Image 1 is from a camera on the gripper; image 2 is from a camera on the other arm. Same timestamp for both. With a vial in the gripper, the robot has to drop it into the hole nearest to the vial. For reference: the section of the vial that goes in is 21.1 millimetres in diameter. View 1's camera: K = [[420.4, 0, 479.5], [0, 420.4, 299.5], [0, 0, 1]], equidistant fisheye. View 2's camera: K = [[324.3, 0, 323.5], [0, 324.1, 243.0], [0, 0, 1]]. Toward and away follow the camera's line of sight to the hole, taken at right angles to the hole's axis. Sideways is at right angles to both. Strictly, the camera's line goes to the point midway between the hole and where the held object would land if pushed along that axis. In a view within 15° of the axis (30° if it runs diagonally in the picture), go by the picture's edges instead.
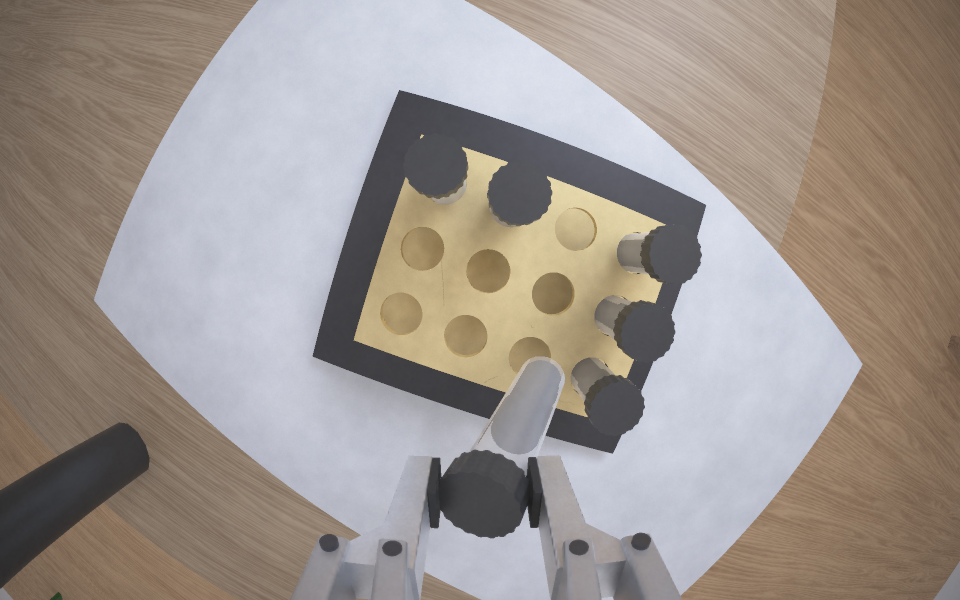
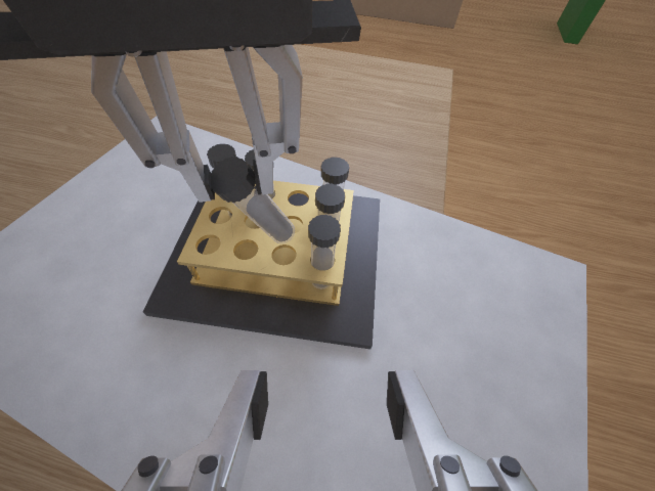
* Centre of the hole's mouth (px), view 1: [529, 357]
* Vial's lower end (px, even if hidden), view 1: [542, 376]
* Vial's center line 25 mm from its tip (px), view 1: [530, 402]
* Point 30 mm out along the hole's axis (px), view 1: [537, 373]
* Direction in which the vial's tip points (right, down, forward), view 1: [0.33, -0.27, 0.90]
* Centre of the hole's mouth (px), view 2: [284, 254]
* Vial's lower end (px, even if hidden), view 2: [283, 232]
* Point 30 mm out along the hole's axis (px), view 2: [281, 235]
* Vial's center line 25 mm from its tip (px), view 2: [271, 220]
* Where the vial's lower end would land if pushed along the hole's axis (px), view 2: [286, 254]
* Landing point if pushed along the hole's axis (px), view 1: [533, 358]
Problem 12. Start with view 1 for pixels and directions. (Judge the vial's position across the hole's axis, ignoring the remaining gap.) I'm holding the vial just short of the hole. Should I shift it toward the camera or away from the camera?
I should shift it toward the camera.
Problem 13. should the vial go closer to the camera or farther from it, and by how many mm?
closer to the camera, 1.0 mm
